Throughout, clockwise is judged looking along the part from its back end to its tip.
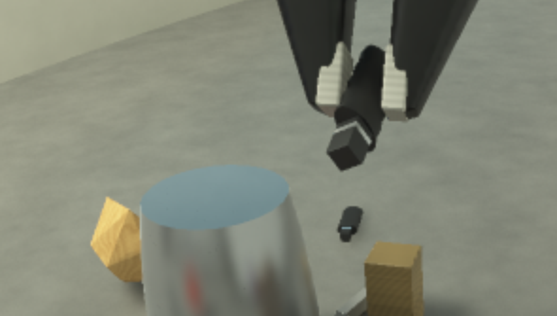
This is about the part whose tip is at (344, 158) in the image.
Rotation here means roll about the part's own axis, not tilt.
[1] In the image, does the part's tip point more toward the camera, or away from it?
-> toward
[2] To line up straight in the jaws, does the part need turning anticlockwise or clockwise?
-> anticlockwise
